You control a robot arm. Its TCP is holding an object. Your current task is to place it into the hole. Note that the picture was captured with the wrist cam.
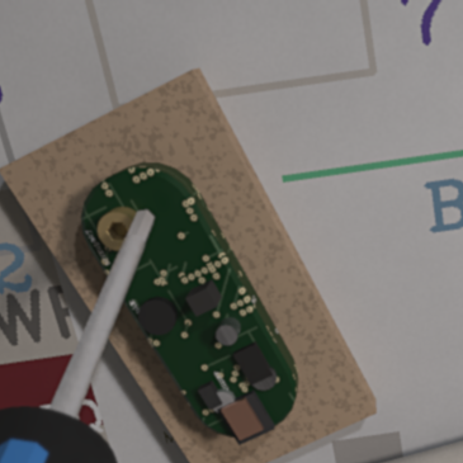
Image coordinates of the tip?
(145, 217)
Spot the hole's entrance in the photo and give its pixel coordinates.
(117, 231)
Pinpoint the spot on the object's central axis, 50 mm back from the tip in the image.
(76, 381)
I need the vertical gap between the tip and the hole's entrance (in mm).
2.5 mm
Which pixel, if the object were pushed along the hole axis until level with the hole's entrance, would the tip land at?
(148, 215)
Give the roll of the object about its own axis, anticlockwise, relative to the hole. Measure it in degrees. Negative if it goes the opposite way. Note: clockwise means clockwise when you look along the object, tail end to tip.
14
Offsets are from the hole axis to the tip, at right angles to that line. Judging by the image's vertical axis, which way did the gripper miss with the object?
Up
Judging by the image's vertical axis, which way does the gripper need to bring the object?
Down
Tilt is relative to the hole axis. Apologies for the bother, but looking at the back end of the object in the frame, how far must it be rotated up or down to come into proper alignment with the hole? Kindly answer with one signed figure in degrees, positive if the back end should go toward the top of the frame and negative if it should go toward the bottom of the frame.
+16°
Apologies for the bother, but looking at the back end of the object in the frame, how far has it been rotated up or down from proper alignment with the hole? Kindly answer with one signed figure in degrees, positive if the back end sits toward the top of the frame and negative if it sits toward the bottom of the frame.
-16°
